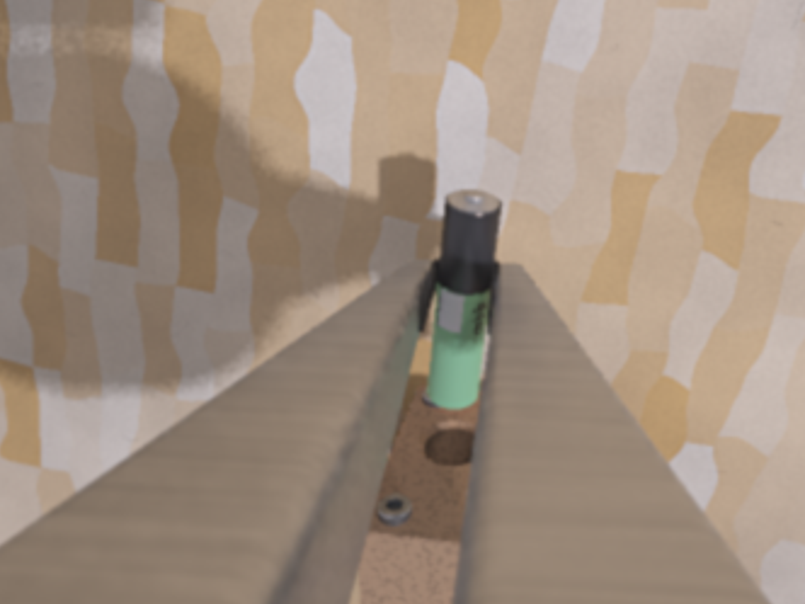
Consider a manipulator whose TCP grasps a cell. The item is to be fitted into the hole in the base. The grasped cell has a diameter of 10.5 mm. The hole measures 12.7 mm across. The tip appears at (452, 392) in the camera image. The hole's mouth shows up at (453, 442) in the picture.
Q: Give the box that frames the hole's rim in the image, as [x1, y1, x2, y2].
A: [423, 424, 483, 462]

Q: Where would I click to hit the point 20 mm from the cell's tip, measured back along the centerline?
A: (461, 311)

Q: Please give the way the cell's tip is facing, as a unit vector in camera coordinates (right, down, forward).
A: [-0.12, 0.90, 0.42]

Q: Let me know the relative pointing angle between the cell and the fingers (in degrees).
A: 84

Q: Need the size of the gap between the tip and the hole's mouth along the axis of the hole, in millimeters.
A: 13.3

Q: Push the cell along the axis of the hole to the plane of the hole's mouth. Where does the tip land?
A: (452, 446)

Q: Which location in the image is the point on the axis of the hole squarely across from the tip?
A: (453, 388)

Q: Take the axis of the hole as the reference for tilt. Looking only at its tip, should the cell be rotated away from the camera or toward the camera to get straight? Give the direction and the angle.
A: Toward the camera, 7°

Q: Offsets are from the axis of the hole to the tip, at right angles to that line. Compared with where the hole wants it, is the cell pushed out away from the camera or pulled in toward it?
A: Pulled in

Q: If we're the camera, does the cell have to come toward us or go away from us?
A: away from us

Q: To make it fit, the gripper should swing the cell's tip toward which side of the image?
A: Right
